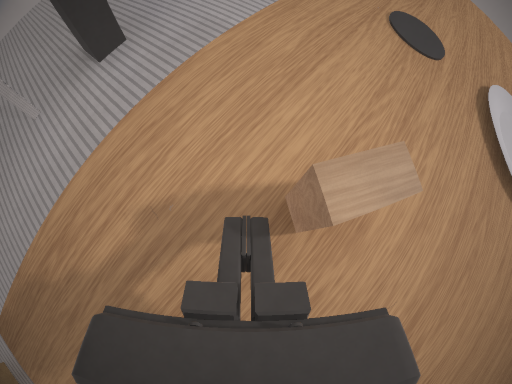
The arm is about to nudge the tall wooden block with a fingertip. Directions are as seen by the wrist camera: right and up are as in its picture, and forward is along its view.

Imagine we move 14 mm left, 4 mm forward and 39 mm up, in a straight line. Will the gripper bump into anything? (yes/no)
no
